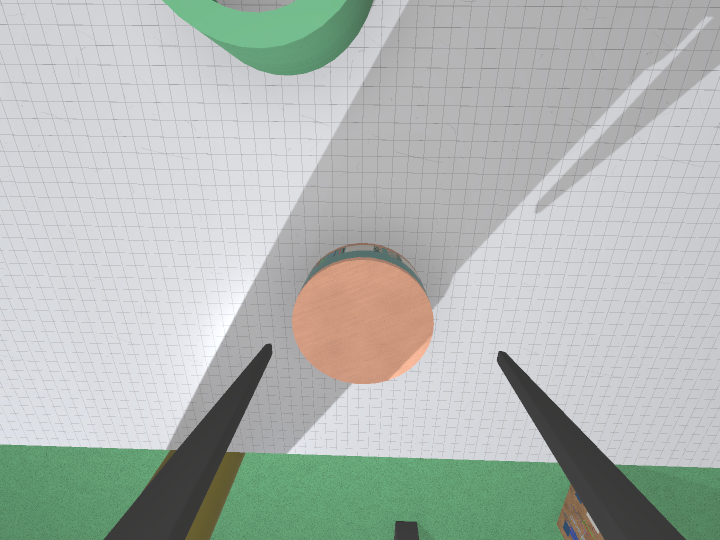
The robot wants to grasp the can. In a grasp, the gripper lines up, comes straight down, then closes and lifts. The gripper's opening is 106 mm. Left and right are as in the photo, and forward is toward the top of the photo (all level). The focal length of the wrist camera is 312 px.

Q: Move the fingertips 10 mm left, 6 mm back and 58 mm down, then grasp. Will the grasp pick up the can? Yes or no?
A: Yes

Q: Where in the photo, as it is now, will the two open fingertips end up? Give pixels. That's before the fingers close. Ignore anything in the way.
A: (283, 304) and (445, 309)

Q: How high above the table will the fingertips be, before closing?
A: 16 mm

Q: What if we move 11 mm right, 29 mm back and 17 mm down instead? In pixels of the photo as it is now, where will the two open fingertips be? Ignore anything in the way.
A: (305, 375) and (496, 382)

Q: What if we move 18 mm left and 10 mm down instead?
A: (242, 336) and (453, 343)

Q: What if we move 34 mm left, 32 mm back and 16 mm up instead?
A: (196, 425) and (425, 433)

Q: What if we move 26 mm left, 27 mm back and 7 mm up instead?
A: (218, 403) and (439, 411)

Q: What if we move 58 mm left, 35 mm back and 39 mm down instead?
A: (204, 358) and (371, 363)

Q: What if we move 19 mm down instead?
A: (282, 327) and (483, 333)

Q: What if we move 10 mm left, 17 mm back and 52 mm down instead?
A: (281, 324) and (445, 329)
